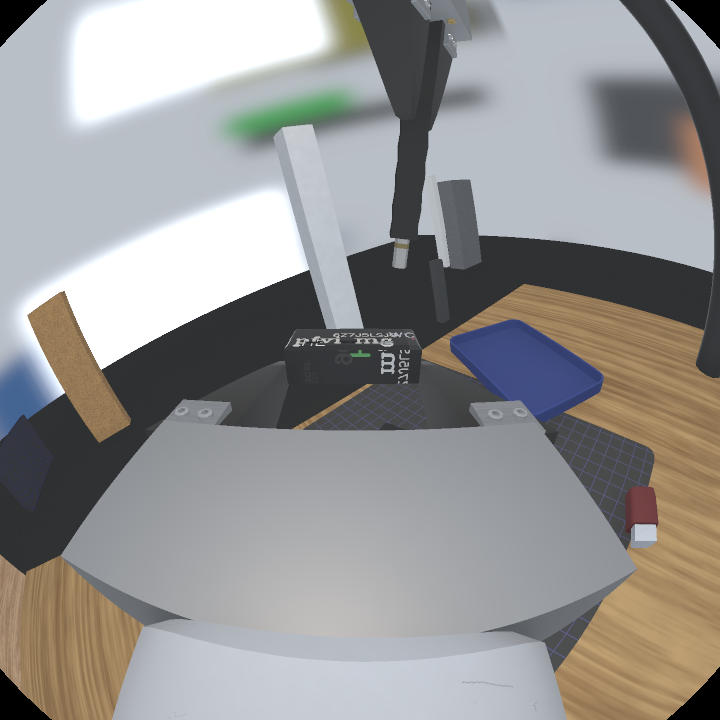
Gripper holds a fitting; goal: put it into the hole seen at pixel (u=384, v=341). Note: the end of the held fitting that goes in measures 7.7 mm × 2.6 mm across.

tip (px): [399, 267]
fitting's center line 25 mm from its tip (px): [404, 223]
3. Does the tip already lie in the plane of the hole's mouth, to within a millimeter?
no
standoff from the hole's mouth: 27 mm
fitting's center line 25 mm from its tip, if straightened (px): [400, 222]
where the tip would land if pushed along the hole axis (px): [397, 315]
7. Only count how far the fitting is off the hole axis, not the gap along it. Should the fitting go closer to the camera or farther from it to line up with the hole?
Closer
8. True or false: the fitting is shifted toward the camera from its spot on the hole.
False
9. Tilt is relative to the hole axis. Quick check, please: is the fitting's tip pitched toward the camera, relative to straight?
No
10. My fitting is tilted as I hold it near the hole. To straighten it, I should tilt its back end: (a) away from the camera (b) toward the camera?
a
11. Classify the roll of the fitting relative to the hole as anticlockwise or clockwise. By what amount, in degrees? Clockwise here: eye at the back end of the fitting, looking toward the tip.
Unclear from this view: probably between 22° clockwise and 11° anticlockwise. A closer look or another angle would help.
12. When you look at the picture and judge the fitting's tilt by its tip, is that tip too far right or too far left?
The tip is too far left.
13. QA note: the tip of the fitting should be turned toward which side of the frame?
Right
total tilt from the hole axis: 9°
